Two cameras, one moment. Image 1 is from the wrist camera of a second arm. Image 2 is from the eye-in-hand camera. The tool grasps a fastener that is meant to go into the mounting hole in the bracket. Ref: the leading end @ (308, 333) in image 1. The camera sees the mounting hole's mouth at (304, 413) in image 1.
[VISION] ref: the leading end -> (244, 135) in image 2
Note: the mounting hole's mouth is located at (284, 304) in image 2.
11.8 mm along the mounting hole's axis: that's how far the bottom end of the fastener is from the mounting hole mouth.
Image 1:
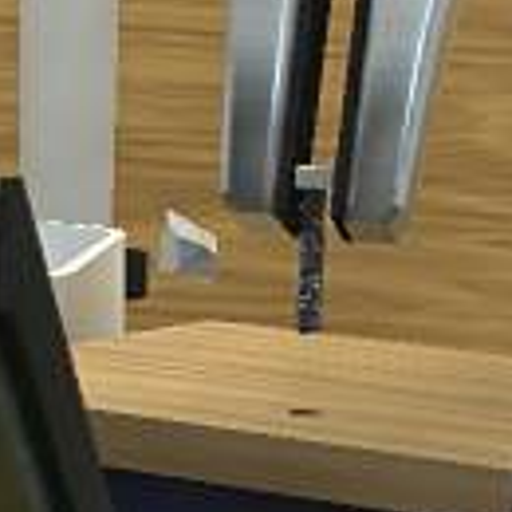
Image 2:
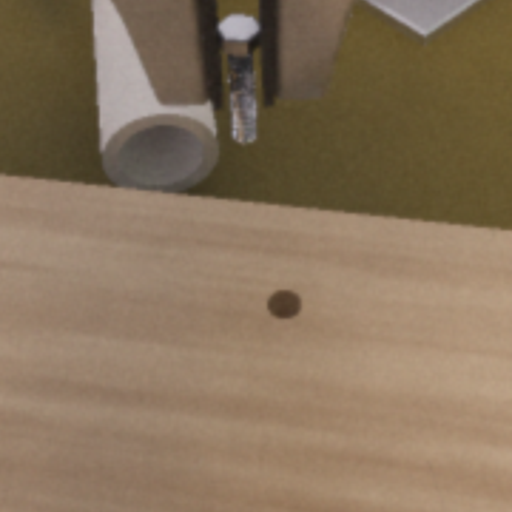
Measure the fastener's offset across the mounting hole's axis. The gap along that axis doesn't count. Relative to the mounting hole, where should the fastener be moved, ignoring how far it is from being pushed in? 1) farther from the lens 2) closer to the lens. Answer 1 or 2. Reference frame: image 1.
1

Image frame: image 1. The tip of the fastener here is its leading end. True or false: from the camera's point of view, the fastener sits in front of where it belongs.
True

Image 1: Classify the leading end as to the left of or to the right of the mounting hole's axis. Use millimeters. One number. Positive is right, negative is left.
-0.1
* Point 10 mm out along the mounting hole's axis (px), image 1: (308, 329)
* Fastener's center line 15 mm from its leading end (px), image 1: (315, 190)
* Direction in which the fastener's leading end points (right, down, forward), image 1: [-0.07, 0.96, 0.28]
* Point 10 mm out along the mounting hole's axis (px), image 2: (283, 252)
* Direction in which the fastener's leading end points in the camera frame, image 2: [0.01, 0.74, 0.67]
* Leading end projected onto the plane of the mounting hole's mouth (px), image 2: (248, 197)
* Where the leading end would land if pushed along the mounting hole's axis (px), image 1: (302, 440)

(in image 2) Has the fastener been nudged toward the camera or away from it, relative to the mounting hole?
Away from it

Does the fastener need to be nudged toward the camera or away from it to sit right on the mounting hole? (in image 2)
Toward it
